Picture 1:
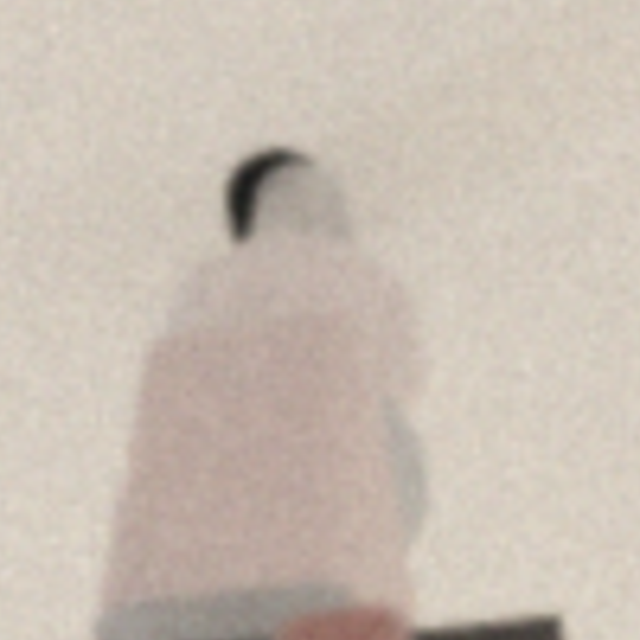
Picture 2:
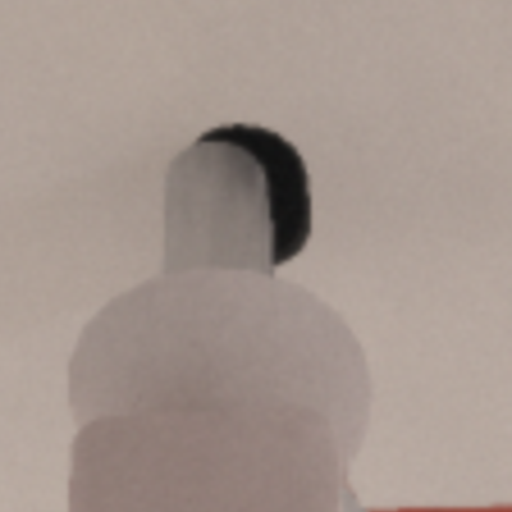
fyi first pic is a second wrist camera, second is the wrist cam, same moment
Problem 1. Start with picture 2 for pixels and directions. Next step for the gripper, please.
Swing the gripped piece's rear end 3° to the left and 2° away from the viewer, pivoting on its tip. Move the gripped piece 0.17 cm to the right. Then push it straight in.
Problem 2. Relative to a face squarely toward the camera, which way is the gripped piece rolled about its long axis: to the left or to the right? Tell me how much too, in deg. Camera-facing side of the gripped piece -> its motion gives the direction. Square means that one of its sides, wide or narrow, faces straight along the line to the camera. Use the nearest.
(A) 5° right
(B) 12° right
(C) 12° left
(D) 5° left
D
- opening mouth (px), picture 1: (280, 215)
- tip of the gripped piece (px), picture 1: (305, 215)
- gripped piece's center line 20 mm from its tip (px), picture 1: (292, 373)
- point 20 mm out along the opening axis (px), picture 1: (283, 361)
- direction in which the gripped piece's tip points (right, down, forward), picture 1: [0.03, -0.48, 0.88]
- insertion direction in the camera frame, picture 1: [-0.03, -0.44, 0.90]
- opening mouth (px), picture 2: (246, 199)
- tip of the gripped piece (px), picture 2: (218, 203)
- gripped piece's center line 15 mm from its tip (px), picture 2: (220, 367)
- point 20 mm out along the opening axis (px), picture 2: (230, 433)
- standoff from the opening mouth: 0.04 cm
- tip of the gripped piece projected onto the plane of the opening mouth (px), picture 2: (218, 198)
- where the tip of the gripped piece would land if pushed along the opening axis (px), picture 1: (305, 212)
